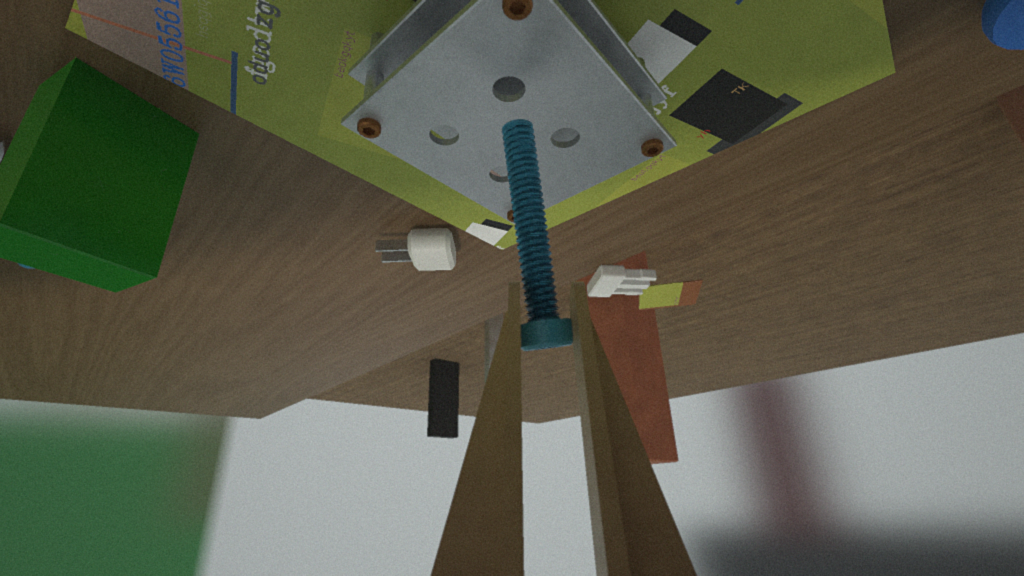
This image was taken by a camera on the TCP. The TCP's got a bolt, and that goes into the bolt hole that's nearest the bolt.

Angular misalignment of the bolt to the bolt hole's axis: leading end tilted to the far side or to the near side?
near side

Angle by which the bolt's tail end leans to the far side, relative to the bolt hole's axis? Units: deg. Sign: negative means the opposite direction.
14

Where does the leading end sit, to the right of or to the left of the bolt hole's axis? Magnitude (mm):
right, 2 mm

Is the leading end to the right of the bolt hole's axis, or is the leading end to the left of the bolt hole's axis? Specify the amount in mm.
right, 2 mm

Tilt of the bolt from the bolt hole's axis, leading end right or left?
left
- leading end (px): (517, 126)
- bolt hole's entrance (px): (508, 89)
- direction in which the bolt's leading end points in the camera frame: [-0.12, -0.98, 0.16]
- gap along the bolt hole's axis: 12 mm
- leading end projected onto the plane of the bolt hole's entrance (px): (515, 88)
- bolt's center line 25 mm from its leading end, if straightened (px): (520, 214)
